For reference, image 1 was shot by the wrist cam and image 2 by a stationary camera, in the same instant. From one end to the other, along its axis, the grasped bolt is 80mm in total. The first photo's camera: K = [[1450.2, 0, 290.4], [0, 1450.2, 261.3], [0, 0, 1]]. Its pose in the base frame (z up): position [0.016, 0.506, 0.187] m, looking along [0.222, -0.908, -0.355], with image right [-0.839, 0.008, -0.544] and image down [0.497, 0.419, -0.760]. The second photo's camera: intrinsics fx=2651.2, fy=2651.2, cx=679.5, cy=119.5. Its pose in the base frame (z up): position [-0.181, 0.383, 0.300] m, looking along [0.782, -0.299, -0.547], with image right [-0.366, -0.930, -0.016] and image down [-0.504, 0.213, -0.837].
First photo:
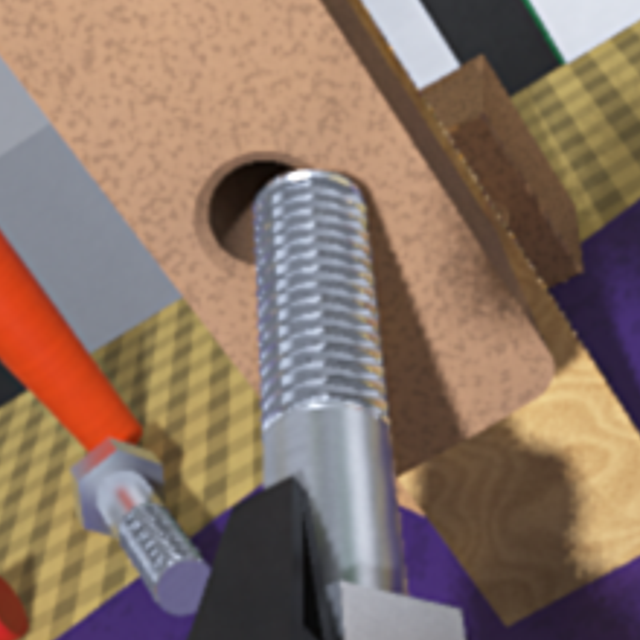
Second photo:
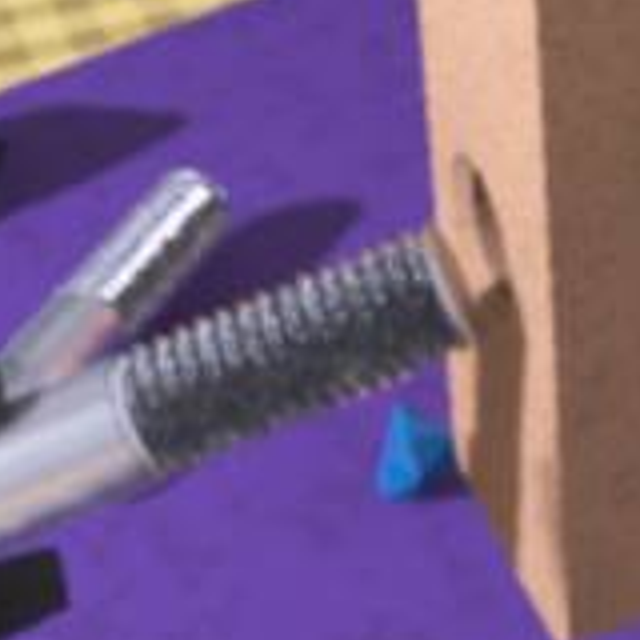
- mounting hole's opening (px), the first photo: (265, 219)
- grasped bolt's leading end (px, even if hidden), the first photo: (309, 207)
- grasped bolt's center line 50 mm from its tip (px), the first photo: (332, 515)
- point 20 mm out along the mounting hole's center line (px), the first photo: (268, 276)
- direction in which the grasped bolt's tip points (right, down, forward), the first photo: [-0.04, -0.74, 0.67]
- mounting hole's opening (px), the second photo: (479, 236)
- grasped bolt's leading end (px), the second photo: (457, 282)
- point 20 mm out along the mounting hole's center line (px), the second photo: (314, 280)
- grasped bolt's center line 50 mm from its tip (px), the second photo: (58, 452)
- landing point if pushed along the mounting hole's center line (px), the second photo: (501, 271)
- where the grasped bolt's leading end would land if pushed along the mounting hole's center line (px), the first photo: (307, 194)
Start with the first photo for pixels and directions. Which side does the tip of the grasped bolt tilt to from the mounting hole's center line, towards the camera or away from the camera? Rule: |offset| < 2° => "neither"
towards
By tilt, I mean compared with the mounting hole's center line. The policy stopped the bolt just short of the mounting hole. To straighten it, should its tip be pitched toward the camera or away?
Its tip should be pitched away from the camera.
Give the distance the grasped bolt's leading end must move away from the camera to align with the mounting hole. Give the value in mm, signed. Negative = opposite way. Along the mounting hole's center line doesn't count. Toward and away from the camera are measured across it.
3.2
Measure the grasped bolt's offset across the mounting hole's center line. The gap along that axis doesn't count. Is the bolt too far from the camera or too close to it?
Too close to the camera, by 3.2 mm.
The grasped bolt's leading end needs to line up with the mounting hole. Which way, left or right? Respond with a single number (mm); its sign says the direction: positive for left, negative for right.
6.4
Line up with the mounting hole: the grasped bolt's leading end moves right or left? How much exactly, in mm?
left, 6.4 mm
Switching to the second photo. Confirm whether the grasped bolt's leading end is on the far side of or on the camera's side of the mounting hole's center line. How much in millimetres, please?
camera's side, 5.6 mm
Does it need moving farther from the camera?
Yes.
